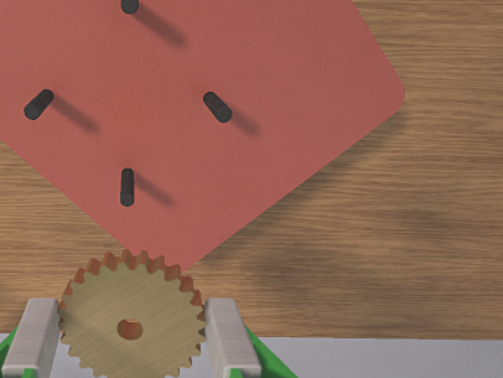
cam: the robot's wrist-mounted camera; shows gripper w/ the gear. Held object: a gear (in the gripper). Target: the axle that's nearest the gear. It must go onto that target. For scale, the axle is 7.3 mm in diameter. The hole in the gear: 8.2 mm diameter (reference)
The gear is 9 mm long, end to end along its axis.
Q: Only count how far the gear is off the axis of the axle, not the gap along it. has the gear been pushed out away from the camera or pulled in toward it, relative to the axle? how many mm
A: pushed out away from the camera, 2.3 mm

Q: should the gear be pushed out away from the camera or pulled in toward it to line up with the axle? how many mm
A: pulled in toward the camera, 2.3 mm

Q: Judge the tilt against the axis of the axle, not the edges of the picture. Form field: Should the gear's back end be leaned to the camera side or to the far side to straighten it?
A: The back end should be leaned 5.7° to the far side.

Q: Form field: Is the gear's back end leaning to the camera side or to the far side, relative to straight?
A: The back end leans 5.7° to the camera side.

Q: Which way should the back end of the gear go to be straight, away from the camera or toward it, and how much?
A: Away from the camera, 5.7 degrees.

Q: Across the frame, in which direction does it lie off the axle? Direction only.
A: right

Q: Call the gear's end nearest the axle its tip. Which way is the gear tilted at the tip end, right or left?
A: Right
